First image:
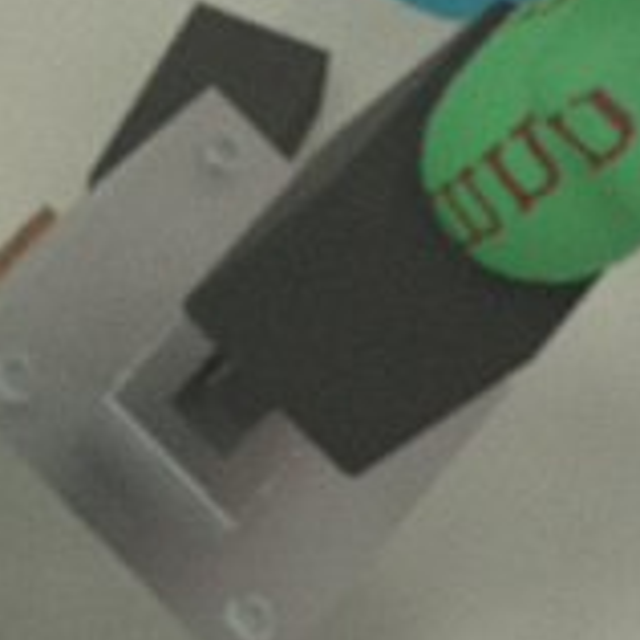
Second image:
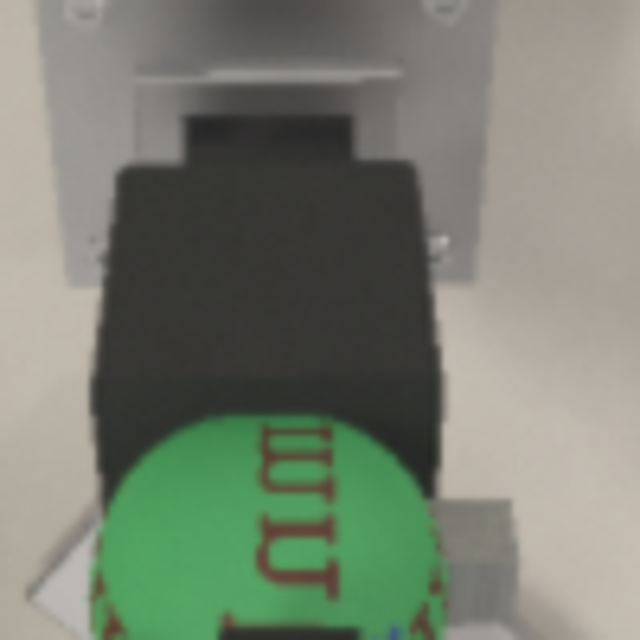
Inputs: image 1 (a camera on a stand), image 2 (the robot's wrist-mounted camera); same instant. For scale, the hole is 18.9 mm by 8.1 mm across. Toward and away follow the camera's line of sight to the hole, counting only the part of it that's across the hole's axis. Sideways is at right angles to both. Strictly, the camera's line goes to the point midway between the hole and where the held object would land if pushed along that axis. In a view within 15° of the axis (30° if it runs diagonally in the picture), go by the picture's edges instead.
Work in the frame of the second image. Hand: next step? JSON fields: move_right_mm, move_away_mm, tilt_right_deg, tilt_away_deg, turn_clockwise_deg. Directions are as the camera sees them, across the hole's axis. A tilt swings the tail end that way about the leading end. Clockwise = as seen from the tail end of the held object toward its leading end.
{"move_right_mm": 0.0, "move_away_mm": -0.1, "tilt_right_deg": 0, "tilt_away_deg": 1, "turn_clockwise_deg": 0}
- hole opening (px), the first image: (249, 371)
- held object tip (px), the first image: (265, 361)
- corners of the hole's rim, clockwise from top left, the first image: (271, 284), (328, 342), (226, 461), (167, 401)
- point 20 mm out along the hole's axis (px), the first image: (344, 303)
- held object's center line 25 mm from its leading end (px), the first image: (386, 271)
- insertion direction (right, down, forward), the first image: [-0.31, 0.45, 0.84]
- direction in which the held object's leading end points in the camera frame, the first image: [-0.30, 0.46, 0.83]
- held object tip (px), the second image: (269, 165)
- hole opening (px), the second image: (269, 147)
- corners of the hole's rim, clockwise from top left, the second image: (180, 116), (356, 114), (355, 176), (184, 178)
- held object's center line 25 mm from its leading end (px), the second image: (268, 308)
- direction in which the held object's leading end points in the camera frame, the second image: [0.01, -0.63, 0.77]
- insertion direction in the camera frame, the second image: [0.01, -0.64, 0.77]
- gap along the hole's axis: 3.3 mm
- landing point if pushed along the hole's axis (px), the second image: (269, 147)
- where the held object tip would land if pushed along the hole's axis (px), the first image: (250, 372)

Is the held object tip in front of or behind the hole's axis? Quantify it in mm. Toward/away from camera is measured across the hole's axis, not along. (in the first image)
0.1 mm behind
